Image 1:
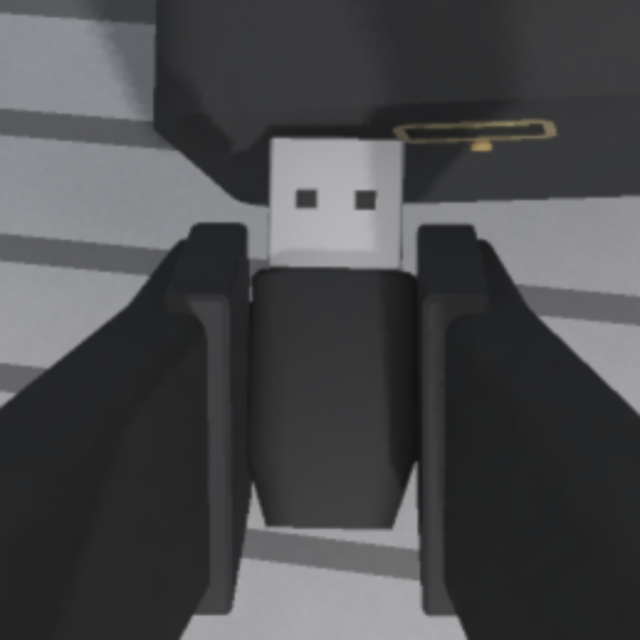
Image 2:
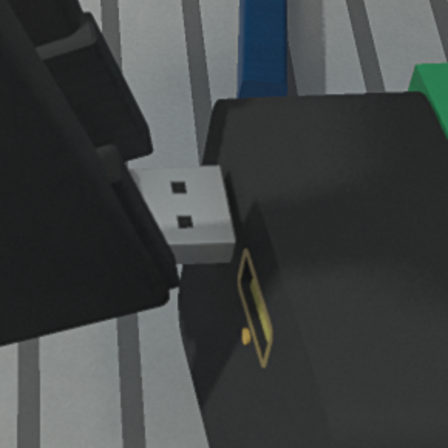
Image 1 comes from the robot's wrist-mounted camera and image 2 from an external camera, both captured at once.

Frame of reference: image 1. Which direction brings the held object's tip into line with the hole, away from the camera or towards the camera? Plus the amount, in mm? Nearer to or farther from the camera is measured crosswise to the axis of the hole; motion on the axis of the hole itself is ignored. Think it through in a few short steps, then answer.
Image 1: tip at (337, 141), hole at (475, 131)
Image 2: tip at (226, 213), hole at (254, 307)
Let g be the gap along the axis, d the offset away from image 1's camera, and s the offset to the right in image 1
s ≈ -12.6 mm
In image 1 it looks 0.7 mm out along the axis: 0.97 g + 0.23 d + 0.01 s = 0.7
In image 2 it looks -11.7 mm across the axis (down is positive): 0.55 d + 0.84 s = -11.7
Solving: g = 1.3 mm, d = -2.0 mm
Answer: away, 2.0 mm
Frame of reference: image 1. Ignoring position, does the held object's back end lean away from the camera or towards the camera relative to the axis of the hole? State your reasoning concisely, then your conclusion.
If it were straight, the held object would be seen about 77° from end-on
It's seen about 79° from end-on
Its back end leans 79 - 77 = 2° away from the camera, so its tip points towards the camera
Answer: away
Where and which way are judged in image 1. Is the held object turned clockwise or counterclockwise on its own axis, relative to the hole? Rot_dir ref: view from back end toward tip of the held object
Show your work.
Across its tip, its midline runs from (272, 140) to (403, 142)
Matched to the hole, that would run from (273, 142) to (403, 141)
So it's rolled about 9° clockwise
Answer: clockwise
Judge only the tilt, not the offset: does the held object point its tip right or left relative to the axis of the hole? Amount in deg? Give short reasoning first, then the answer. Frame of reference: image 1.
Tip at (337, 141)
30 mm back along its center line: (330, 477)
If it were straight, that would be at (338, 476)
The difference has a component of 8.4 px left
At about 11.41 px/mm, that's 8.4 / 11.41 = 0.7 mm
Its back end leans asin(0.7 / 30) = 1° that way, so its tip points right
Answer: right, 1°
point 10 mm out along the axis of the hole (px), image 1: (477, 238)
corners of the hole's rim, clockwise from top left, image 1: (402, 127), (542, 122), (546, 135), (410, 140)
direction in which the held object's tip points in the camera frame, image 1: [0.02, -0.97, 0.22]
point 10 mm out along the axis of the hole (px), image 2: (170, 309)
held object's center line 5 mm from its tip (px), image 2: (185, 215)
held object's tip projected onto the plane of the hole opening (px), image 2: (237, 213)
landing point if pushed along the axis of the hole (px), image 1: (337, 127)
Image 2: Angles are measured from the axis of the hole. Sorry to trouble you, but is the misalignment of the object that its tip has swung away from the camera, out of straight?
No
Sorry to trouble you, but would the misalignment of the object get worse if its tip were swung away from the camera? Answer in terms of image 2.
No
